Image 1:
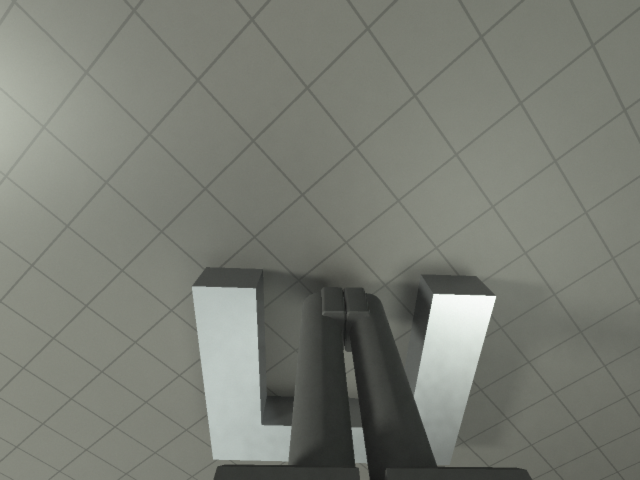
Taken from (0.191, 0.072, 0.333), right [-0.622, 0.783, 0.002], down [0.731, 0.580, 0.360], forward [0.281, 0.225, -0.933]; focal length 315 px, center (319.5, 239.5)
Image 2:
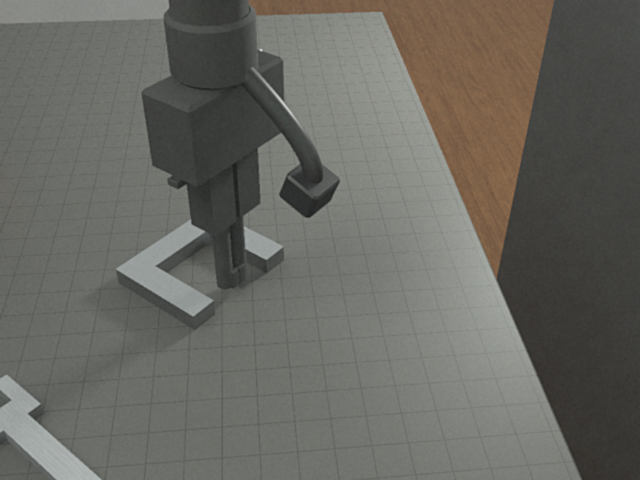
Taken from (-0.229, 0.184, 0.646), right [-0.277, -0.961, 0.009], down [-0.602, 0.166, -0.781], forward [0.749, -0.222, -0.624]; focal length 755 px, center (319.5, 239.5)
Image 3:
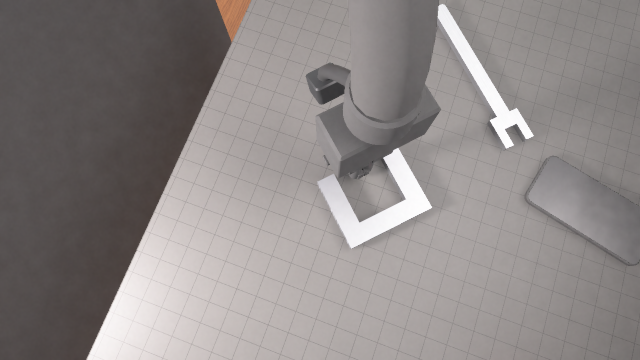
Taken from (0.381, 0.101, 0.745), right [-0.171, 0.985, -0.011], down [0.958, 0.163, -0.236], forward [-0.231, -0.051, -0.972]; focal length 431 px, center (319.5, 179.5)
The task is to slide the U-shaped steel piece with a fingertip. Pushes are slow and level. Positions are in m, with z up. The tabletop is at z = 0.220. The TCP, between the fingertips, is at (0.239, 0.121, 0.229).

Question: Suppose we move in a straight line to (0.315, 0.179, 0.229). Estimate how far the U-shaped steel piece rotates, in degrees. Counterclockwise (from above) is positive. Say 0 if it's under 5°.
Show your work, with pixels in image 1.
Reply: The push goes from (342, 305) to (333, 472).
In image 1, it goes mostly down.
The center of mass is at (335, 388).
The push's line passes through the center of mass.
Pushing down, through the center of mass, slides it with almost no turn.
Answer: 0

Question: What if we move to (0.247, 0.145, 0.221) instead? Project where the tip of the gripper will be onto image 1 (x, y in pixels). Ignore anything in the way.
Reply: (371, 337)
